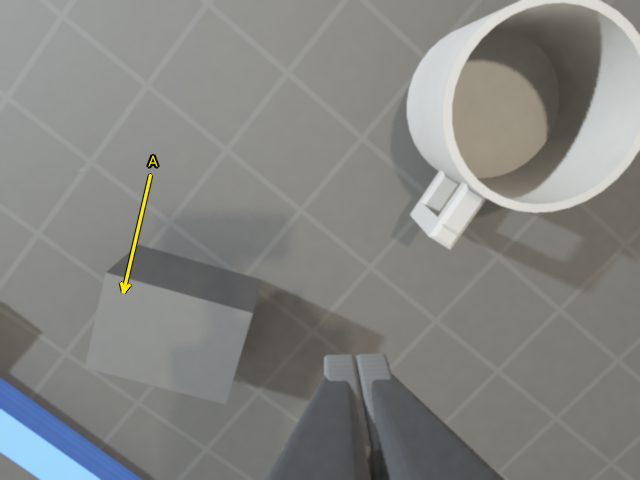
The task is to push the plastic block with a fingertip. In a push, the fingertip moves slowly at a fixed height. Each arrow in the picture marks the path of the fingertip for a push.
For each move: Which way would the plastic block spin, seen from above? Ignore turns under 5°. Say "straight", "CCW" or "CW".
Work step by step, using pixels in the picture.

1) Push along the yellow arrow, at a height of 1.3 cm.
Center of mass: [179, 320]
Path: [150, 175] to [123, 291]
Looking along the push, its line passes 3.6 cm right of the center of mass.
Pushing on the right turns it counterclockwise.
Answer: CCW
